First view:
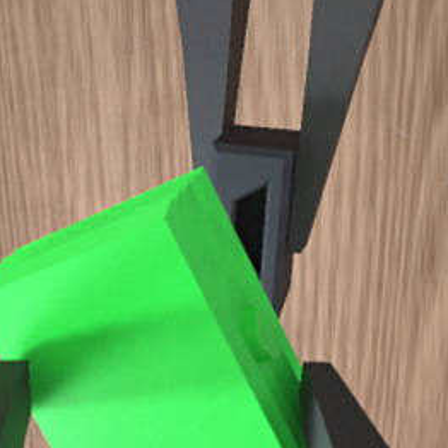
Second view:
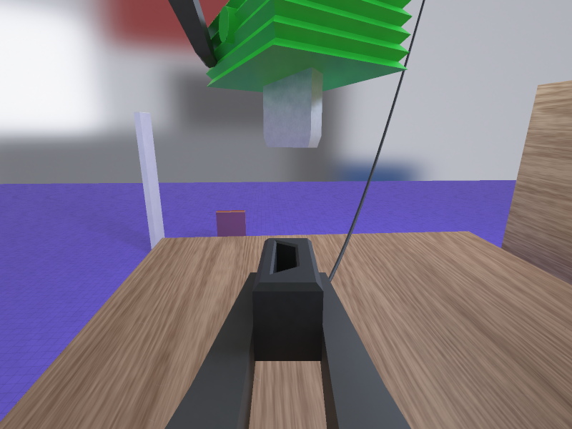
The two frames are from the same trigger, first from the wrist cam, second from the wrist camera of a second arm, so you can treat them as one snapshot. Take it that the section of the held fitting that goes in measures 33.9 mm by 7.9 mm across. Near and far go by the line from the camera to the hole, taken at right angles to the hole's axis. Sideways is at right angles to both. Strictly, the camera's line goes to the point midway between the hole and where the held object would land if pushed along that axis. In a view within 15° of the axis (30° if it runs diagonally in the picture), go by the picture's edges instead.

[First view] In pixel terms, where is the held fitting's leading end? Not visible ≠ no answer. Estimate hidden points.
(199, 291)

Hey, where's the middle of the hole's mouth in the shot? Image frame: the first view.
(247, 243)

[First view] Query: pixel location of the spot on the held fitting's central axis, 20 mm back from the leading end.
(173, 331)

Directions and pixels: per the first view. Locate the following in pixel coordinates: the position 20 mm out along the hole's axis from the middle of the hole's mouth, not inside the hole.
(232, 270)

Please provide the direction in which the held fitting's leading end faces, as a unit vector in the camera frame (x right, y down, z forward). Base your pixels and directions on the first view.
[0.29, -0.31, 0.91]

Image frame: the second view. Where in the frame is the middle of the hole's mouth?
(285, 254)

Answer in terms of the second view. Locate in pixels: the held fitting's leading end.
(293, 147)

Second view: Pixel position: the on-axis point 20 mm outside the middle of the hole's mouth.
(285, 205)

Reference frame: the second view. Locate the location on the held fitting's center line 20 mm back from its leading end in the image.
(293, 88)

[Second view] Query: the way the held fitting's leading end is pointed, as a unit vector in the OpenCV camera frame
[0.00, 0.98, 0.22]

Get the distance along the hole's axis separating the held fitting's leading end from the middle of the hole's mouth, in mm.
42.4 mm

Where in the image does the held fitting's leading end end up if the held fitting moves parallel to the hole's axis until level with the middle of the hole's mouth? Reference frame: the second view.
(293, 257)

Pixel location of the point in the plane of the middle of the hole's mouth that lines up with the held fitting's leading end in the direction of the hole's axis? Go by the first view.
(238, 230)

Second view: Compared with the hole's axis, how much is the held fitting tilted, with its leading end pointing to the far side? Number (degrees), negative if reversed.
0

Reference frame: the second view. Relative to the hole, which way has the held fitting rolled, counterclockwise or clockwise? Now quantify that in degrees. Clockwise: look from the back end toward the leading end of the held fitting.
Counterclockwise, 30°

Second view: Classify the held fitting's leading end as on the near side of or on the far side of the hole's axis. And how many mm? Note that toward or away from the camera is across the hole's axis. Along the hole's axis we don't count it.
Near side, 3.6 mm

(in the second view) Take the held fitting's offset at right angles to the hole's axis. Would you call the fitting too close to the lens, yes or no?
Yes

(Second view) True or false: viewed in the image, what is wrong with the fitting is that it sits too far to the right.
True
